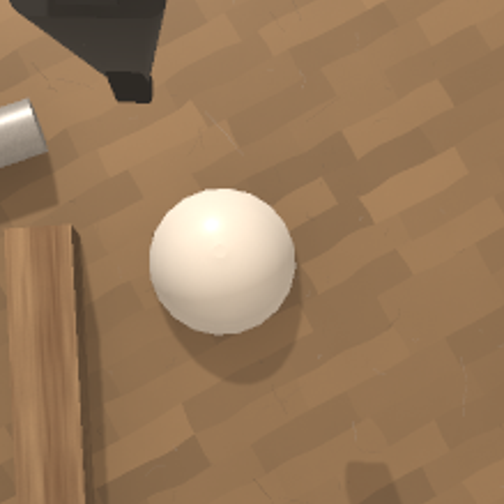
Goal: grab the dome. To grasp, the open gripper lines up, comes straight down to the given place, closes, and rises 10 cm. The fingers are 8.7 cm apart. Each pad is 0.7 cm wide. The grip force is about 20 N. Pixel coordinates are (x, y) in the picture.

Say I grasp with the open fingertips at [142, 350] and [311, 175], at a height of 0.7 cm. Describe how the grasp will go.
It's held firmly, and lifts cleanly.
